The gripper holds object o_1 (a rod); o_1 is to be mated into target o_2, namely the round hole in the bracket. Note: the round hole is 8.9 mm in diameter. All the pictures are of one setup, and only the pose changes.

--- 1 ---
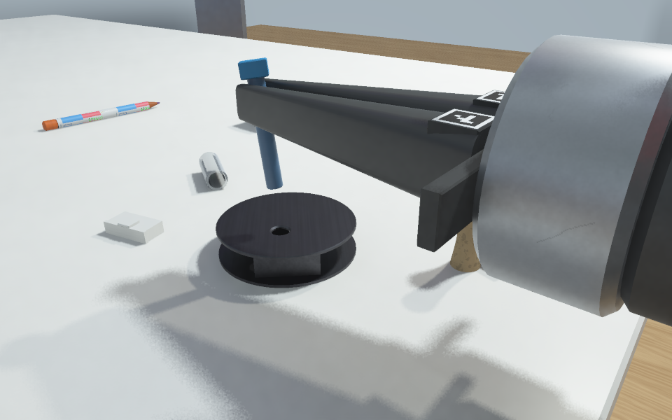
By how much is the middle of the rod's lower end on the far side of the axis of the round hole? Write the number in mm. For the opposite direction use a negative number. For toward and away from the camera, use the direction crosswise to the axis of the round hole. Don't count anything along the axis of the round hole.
0
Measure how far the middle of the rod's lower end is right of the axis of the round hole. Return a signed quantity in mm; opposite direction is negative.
-1
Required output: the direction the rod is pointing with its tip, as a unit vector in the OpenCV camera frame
[0.13, 0.94, 0.33]
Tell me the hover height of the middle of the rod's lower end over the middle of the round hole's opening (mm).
23 mm

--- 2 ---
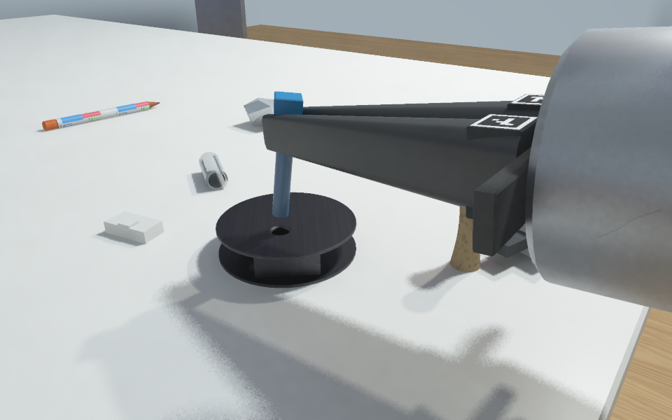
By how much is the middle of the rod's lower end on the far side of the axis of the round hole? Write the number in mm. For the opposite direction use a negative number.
0
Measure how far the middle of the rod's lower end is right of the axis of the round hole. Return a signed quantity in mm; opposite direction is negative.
0
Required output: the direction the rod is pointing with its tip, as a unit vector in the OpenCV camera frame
[-0.11, 0.89, 0.44]
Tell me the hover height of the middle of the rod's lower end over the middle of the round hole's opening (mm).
9 mm
